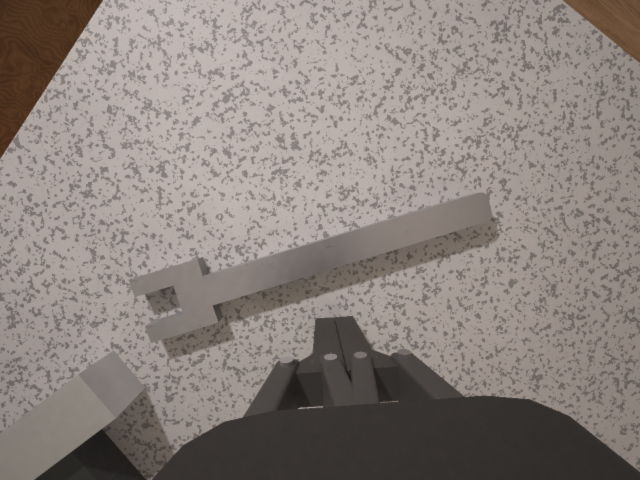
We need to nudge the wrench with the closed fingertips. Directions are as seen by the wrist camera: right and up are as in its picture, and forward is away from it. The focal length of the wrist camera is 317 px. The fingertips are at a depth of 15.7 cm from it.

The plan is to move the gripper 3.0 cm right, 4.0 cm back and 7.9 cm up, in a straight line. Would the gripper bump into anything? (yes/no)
no

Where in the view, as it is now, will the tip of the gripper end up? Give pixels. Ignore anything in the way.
[421, 144]

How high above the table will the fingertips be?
4.0 cm
